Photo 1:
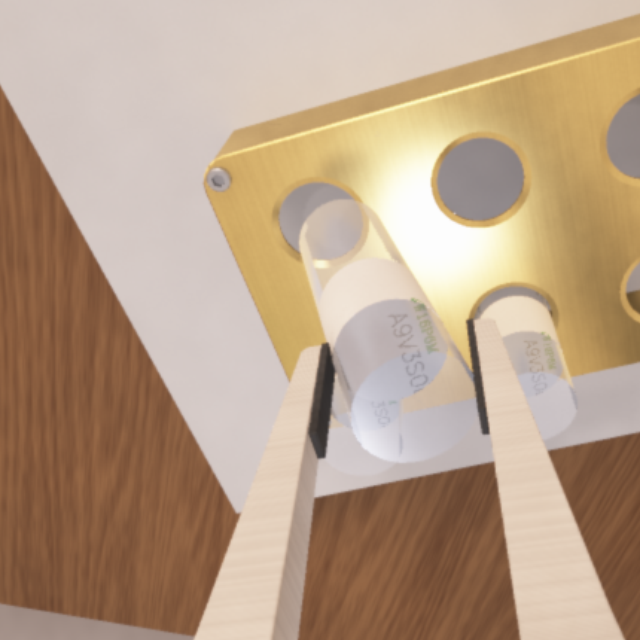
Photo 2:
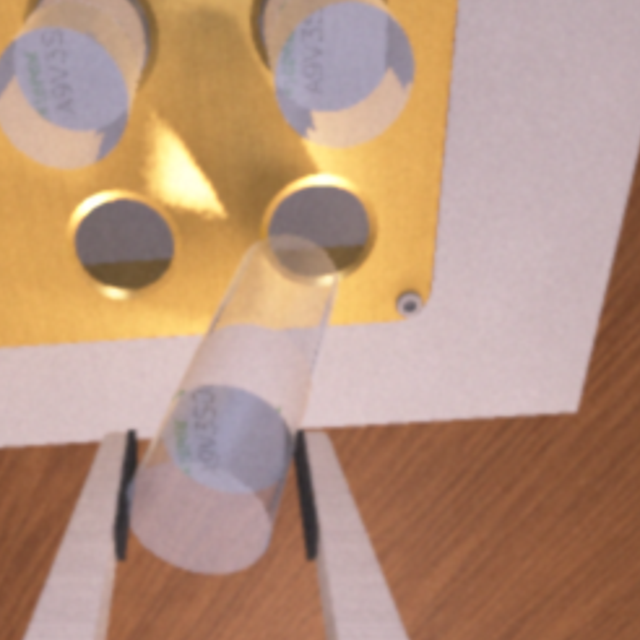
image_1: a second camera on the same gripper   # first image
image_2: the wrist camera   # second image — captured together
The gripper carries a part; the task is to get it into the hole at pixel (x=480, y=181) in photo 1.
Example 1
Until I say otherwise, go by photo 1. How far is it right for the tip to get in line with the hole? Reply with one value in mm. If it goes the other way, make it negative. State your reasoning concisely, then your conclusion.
Tip at (342, 240), hole at (480, 181)
Gap along the axis ≈ 19.0 mm
Pushed straight in, it lands at (347, 211)
Its miss has a component of 133.4 px left
Scale that way ≈ 3.68 px/mm
Offset = 133.4 / 3.68 = 36.2 mm
=> +36.2
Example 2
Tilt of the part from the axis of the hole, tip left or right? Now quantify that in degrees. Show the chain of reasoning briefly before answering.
Tip at (342, 240)
50 mm back along its center line: (383, 333)
If it were straight, that would be at (323, 346)
The difference has a component of 60.3 px right
At about 5.09 px/mm, that's 60.3 / 5.09 = 11.8 mm
Its tail end leans asin(11.8 / 50) = 14° that way, so its tip points left
=> Left, 14 degrees
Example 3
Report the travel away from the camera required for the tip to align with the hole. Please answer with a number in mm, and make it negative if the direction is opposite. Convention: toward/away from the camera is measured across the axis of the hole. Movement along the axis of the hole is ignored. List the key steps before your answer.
Photo 1: tip at (342, 240), hole at (480, 181)
Photo 2: tip at (288, 280), hole at (124, 247)
Let g be the gap along the axis, d the offset away from photo 1's camera, and s the offset to the right in photo 1
s ≈ -36.3 mm
In photo 1 it looks 5.2 mm out along the axis: 0.36 g + 0.9 d + 0.23 s = 5.2
In photo 2 it looks -0.8 mm out along the axis: 0.44 g - 0.9 d + 0.06 s = -0.8
Solving: g = 18.7 mm, d = 7.6 mm
=> -7.6
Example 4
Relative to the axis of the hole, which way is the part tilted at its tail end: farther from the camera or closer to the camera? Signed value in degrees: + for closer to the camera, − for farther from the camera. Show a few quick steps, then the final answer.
If it were straight, the part would be seen about 25° from end-on
It's seen about 23° from end-on
Its tail end leans 25 - 23 = 2° closer to the camera, so its tip points farther from the camera
=> +2
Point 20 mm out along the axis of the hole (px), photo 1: (487, 210)
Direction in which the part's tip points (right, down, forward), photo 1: [-0.23, -0.48, 0.85]
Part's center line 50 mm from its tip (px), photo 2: (236, 415)
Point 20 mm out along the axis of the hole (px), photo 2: (116, 288)
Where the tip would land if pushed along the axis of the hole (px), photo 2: (282, 242)
